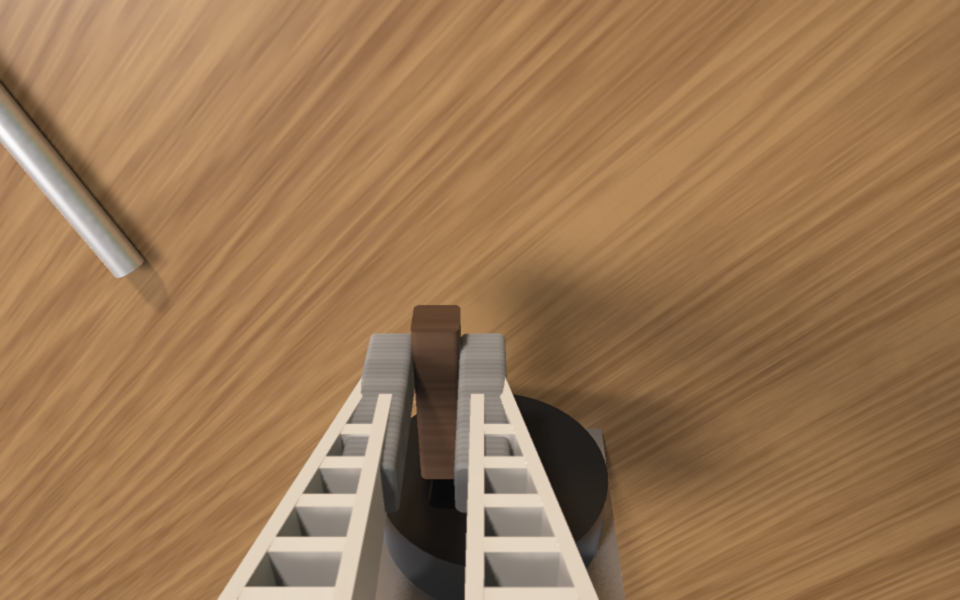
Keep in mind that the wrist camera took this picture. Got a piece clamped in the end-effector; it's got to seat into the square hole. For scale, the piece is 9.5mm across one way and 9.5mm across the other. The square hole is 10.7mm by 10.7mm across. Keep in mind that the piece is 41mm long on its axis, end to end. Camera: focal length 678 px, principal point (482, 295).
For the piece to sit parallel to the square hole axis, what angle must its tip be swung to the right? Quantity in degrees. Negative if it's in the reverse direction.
0
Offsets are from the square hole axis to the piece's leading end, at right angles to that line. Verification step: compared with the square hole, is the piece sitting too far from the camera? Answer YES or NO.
YES
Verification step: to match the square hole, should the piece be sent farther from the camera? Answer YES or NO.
NO
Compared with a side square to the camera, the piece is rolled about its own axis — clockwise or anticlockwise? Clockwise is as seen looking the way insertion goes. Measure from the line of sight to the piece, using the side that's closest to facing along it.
clockwise
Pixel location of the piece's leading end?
(442, 463)
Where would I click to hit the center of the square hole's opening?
(454, 488)
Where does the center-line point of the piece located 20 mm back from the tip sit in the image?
(439, 397)
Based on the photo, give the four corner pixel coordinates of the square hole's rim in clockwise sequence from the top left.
(434, 470), (479, 471), (476, 508), (429, 506)
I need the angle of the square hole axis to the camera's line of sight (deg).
41 deg
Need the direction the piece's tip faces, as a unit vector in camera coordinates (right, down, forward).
[0.00, 0.84, 0.54]
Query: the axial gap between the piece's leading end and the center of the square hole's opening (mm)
3.6 mm
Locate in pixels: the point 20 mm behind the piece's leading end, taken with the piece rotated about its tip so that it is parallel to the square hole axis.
(439, 397)
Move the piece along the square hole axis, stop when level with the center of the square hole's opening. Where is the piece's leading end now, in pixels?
(443, 473)
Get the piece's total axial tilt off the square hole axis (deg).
0 deg
